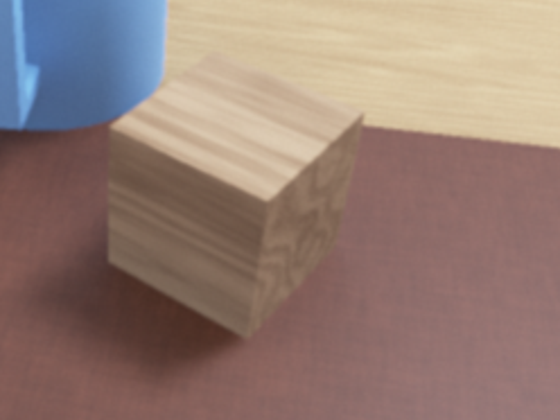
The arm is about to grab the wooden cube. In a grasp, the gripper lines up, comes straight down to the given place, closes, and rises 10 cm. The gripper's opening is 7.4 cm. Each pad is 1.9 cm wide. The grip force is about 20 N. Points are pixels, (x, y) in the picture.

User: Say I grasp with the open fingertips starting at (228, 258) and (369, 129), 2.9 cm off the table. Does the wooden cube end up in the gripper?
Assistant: Yes
